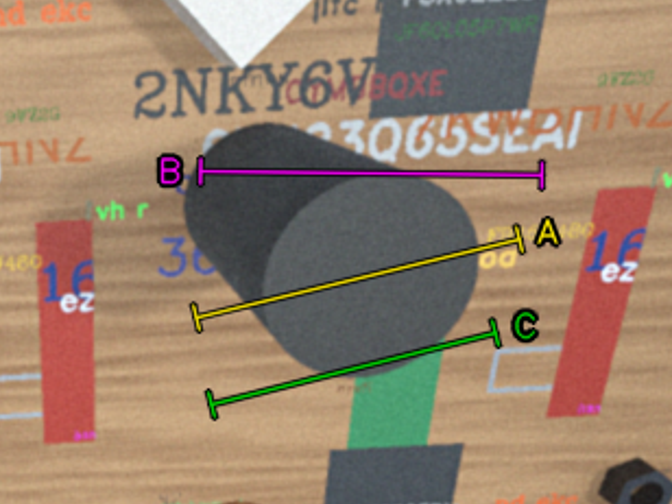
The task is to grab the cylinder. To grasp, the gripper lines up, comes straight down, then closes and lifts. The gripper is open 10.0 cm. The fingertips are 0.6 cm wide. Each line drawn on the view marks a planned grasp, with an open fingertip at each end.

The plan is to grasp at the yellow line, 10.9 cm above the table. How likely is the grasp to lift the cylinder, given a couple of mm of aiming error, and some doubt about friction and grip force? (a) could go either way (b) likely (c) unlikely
b
